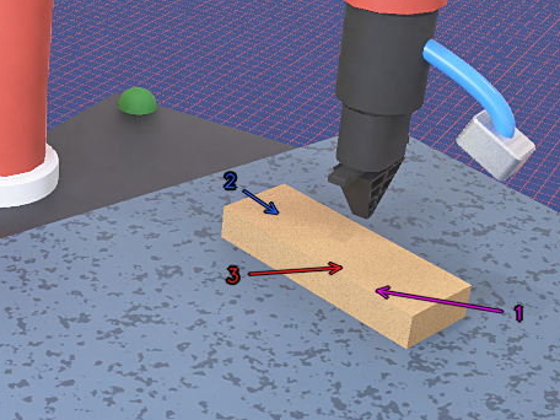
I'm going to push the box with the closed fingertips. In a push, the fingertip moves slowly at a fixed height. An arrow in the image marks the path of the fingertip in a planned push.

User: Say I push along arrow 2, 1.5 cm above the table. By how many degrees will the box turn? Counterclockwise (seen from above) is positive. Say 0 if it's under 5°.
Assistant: 0
